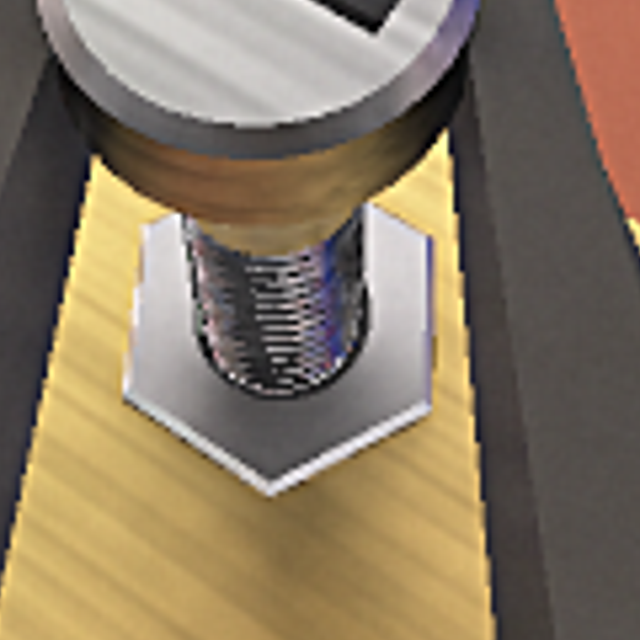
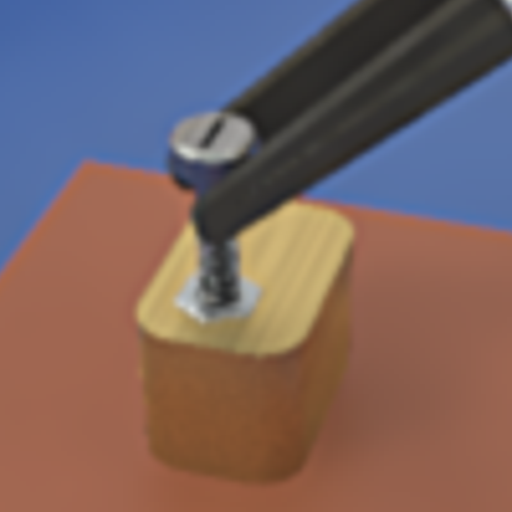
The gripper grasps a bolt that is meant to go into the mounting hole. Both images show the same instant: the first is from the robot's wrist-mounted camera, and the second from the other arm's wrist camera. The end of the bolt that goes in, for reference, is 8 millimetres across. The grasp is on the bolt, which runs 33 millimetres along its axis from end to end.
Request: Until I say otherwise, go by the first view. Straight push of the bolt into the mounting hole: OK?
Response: Yes. It's lined up and straight, so guide it straight in.
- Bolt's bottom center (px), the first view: (279, 314)
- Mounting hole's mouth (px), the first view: (282, 310)
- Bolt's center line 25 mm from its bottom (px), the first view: (266, 60)
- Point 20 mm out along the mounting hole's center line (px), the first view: (269, 118)
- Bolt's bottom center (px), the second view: (219, 292)
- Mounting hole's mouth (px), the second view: (218, 293)
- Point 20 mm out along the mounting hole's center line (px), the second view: (214, 201)
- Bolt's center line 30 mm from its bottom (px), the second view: (213, 150)
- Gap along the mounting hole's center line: 0.2 mm
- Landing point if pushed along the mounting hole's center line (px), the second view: (220, 293)
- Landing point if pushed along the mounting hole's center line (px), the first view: (279, 315)
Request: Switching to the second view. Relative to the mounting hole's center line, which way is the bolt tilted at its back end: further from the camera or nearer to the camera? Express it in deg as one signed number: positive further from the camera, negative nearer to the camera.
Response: 0
